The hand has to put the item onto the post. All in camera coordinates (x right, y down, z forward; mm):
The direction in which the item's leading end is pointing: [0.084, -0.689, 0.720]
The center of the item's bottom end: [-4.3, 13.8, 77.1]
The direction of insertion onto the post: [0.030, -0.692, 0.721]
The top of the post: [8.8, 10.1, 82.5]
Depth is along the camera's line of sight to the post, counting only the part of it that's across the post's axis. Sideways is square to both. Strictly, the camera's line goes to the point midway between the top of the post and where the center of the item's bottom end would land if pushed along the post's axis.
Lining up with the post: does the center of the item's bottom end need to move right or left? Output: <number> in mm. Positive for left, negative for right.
-12.9
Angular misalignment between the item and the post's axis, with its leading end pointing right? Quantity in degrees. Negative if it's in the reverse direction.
3.1
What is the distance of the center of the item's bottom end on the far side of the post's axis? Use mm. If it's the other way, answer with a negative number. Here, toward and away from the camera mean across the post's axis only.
-1.2
